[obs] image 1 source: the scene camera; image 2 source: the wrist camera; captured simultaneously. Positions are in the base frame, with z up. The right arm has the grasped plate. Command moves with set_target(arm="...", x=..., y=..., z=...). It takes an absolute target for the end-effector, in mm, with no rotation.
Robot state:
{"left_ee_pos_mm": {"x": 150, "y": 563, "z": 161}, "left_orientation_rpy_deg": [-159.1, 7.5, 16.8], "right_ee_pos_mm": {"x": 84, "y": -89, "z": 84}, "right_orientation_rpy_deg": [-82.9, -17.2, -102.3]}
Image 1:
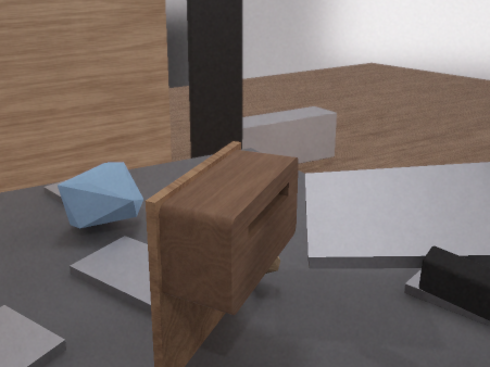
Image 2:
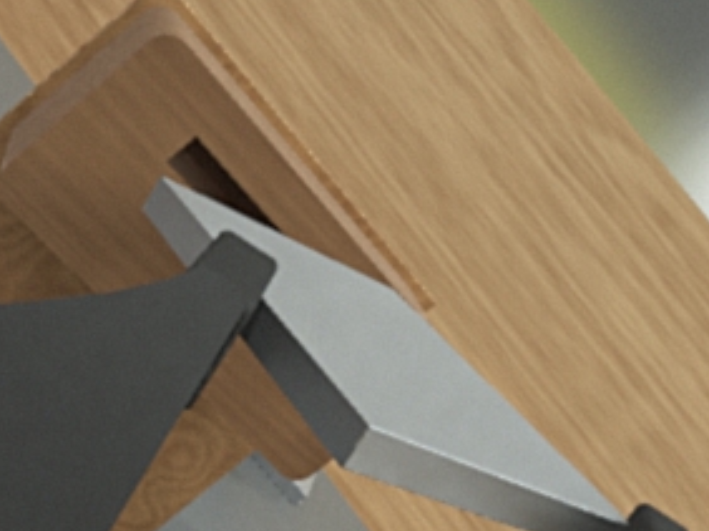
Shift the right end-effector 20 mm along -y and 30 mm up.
set_target(arm="right", x=84, y=-109, z=114)
